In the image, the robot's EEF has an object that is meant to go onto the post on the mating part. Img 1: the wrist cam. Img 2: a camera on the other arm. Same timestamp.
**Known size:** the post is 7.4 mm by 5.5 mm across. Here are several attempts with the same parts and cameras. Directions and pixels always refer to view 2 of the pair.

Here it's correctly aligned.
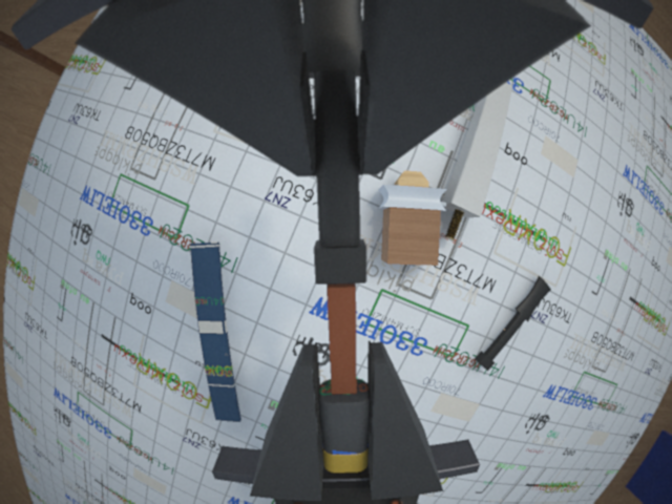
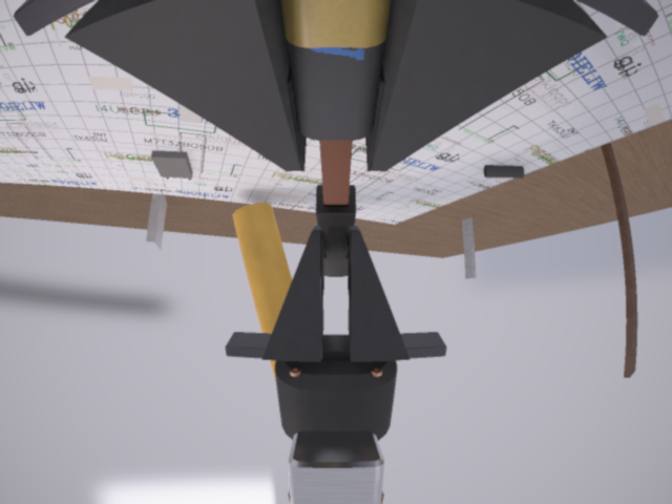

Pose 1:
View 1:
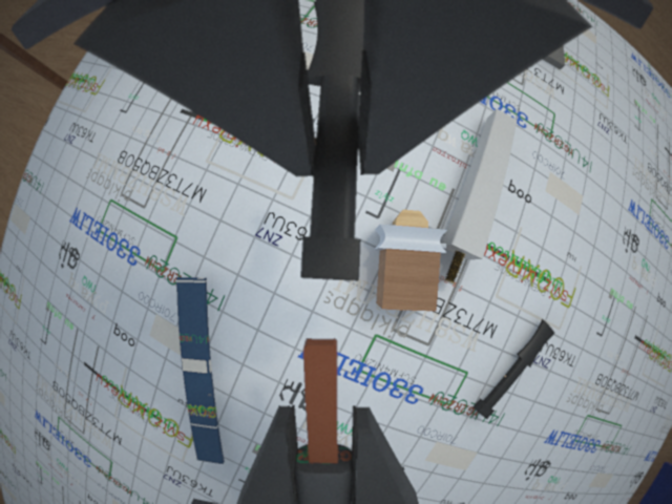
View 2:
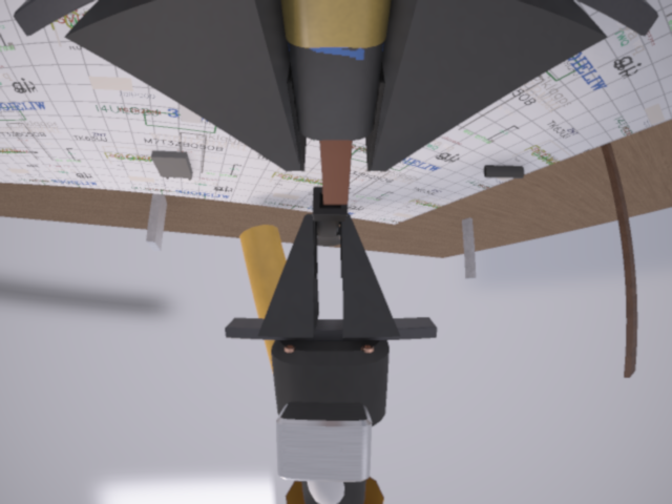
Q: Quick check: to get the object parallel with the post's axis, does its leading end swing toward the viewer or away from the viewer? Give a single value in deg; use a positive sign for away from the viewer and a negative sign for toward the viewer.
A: +11
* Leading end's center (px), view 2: (330, 200)
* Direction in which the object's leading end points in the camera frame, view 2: [0.05, -0.14, -0.99]

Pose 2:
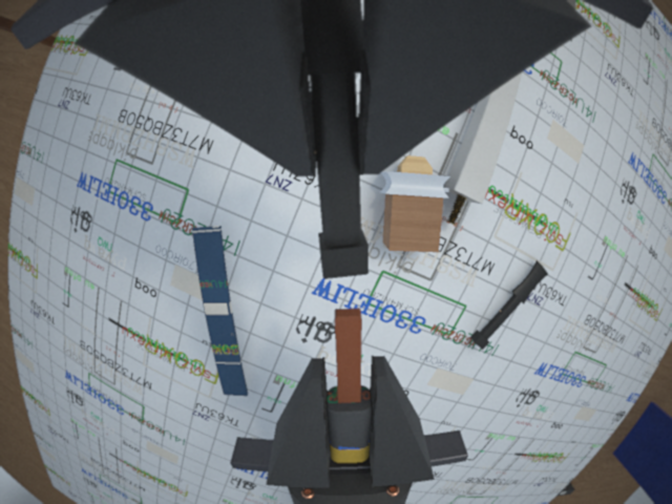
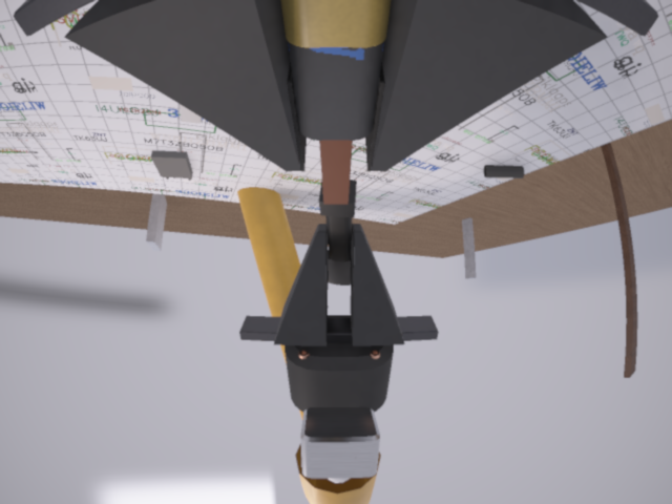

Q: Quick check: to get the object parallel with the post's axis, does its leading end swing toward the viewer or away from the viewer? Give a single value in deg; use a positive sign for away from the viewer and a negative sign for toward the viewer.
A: -8
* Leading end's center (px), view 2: (338, 189)
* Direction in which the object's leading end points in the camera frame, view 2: [-0.03, -0.45, -0.89]
